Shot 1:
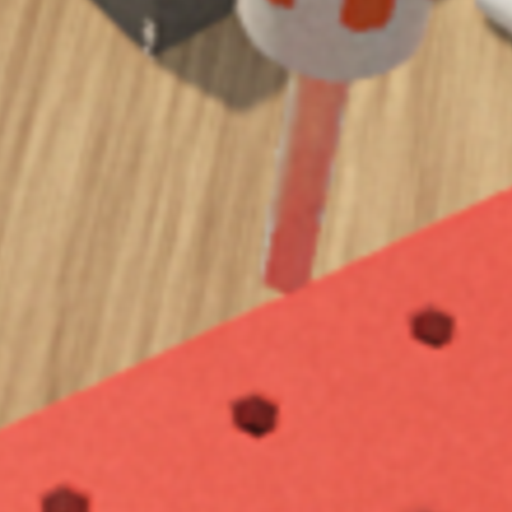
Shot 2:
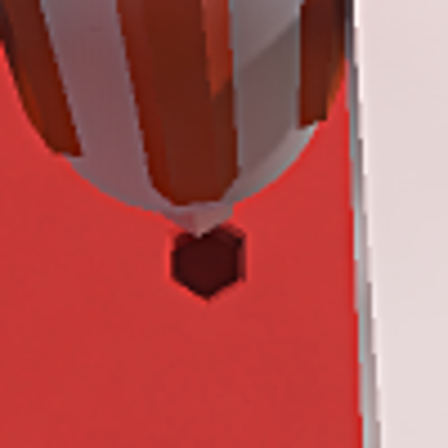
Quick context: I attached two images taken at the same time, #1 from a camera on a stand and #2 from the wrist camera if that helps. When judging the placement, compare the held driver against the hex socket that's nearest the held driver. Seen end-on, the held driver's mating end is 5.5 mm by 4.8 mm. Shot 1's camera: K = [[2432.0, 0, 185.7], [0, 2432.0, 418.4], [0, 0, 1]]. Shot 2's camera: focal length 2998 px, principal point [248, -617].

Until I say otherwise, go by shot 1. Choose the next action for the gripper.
It's lined up and straight, so push it straight in.
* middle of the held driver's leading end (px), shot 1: [284, 276]
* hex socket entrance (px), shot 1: [257, 414]
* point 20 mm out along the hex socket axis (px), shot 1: [278, 302]
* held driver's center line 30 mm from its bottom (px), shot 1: [322, 72]
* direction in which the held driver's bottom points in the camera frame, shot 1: [-0.08, 0.56, 0.82]
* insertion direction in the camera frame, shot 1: [-0.08, 0.56, 0.82]
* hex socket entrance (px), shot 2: [205, 257]
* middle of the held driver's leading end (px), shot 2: [198, 195]
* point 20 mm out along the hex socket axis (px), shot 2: [199, 205]
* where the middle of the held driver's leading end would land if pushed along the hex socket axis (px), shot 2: [205, 259]
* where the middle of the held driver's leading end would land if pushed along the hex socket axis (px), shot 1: [258, 413]
